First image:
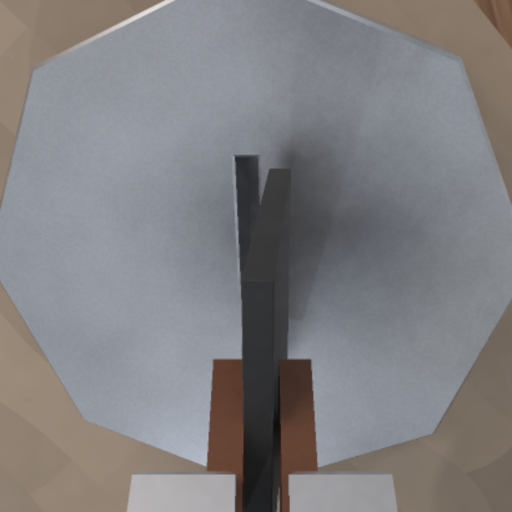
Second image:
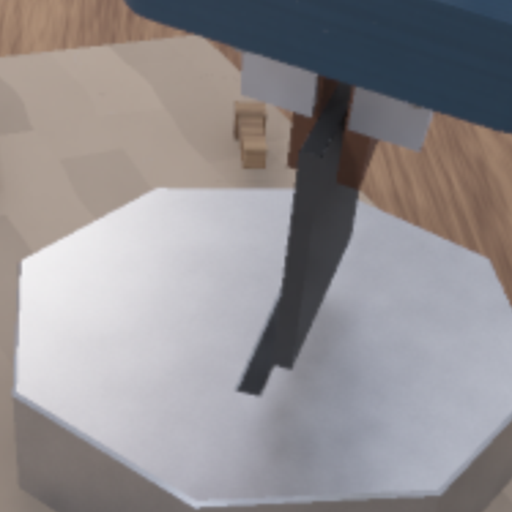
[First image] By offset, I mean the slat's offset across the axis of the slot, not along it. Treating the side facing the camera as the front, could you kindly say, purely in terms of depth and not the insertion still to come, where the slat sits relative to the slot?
In front of it
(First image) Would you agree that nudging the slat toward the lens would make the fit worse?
Yes
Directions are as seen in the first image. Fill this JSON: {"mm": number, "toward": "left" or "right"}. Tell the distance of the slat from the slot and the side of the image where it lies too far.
{"mm": 8, "toward": "right"}
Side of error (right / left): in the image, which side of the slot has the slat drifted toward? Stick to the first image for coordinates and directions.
Right
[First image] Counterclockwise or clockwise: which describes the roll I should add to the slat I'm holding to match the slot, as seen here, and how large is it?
Counterclockwise, 2°.
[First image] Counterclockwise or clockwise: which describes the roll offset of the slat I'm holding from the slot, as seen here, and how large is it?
Clockwise, 2°.
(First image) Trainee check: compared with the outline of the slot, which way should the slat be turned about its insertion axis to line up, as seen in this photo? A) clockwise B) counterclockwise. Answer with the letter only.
B
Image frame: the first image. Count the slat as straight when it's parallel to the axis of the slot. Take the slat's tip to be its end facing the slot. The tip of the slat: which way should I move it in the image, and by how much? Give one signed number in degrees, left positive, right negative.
-2°
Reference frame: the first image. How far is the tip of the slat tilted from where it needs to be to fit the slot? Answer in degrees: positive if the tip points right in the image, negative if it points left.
-2°
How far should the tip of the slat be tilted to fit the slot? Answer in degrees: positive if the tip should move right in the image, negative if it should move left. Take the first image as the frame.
+2°
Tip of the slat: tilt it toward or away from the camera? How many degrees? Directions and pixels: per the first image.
Away, 2°
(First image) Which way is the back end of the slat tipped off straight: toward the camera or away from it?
The back end is tipped away from the camera.
